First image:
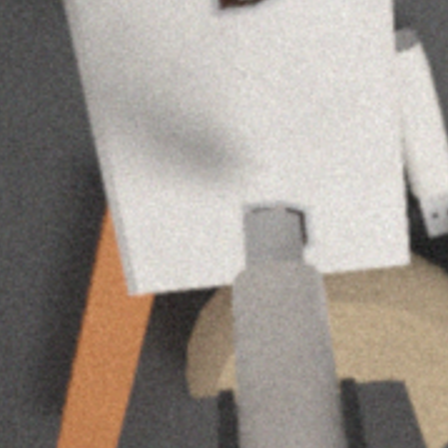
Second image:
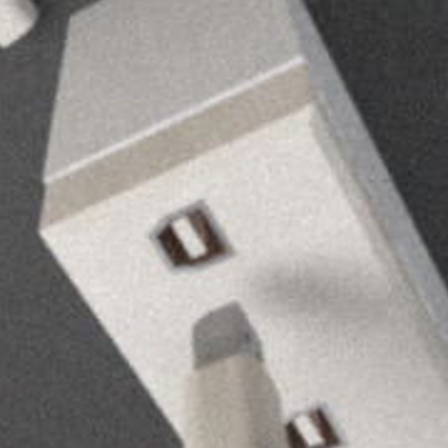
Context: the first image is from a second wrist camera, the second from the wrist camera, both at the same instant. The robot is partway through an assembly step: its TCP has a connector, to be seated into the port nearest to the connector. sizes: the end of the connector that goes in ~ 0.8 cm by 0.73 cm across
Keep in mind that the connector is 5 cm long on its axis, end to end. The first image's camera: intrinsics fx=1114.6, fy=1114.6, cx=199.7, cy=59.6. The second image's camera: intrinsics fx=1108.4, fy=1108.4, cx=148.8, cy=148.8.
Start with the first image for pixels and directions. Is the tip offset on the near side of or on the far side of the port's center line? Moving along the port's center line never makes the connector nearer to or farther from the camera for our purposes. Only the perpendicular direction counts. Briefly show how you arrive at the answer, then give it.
The first image: tip at x=272, y=233, port at x=279, y=230
The second image: tip at x=224, y=330, port at x=189, y=240
Let g be the gap along the axis, d the offset away from the first image's camera, and s the offset to the right in the first image
s ≈ -0.9 mm
In the first image it looks 0.3 mm out along the axis: 0.6 g + 0.8 d = 0.3
In the second image it looks 12.2 mm out along the axis: 0.54 g - 0.77 d + 0.32 s = 12.2
Solving: g = 11.4 mm, d = -8.2 mm
Final answer: Near side
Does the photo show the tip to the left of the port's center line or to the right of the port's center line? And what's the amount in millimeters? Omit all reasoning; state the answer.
Left, 0.9 mm
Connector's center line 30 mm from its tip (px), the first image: x=288, y=401
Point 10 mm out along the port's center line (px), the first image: x=284, y=274
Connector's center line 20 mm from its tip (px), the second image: x=234, y=435
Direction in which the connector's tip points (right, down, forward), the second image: [0.00, -0.47, 0.88]
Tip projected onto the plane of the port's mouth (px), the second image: x=220, y=281
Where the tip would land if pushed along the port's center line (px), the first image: x=268, y=184
